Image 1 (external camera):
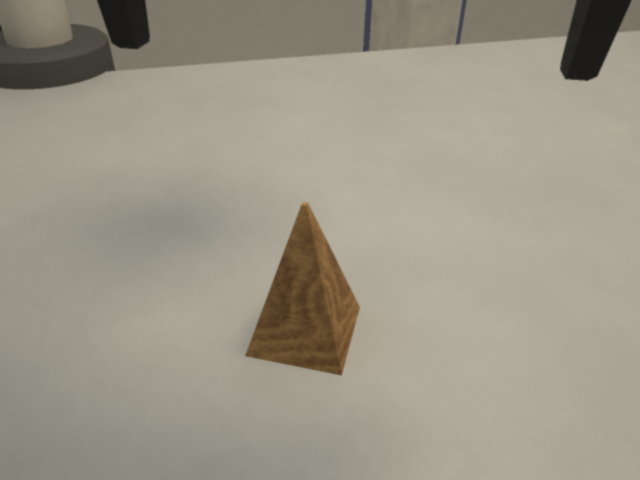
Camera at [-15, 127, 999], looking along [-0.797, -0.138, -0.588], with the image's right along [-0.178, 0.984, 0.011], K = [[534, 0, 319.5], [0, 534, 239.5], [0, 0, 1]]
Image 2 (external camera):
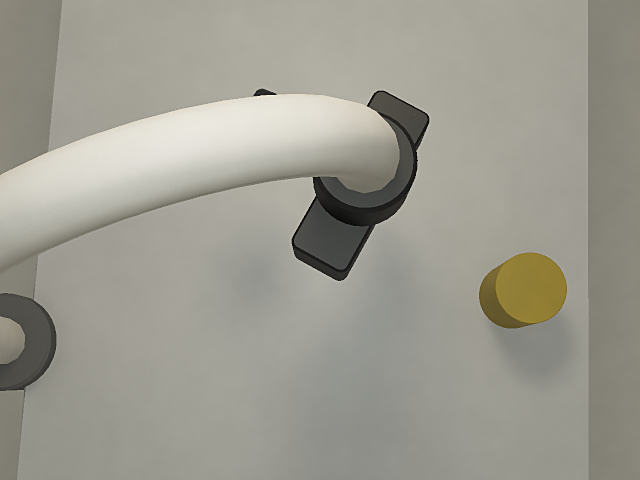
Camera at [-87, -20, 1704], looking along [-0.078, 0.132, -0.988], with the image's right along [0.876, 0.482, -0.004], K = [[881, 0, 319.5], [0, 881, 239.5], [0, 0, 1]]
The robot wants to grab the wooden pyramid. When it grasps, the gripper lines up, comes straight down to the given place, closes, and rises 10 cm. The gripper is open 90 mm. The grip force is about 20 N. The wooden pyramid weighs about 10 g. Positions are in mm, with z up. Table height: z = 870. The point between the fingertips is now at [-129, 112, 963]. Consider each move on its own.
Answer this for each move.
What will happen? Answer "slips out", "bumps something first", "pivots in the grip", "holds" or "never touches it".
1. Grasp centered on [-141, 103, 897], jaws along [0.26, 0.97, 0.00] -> holds
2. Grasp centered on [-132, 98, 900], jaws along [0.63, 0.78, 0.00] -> slips out
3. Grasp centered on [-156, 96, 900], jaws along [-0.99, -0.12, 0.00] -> holds
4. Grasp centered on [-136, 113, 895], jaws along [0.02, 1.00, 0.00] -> holds
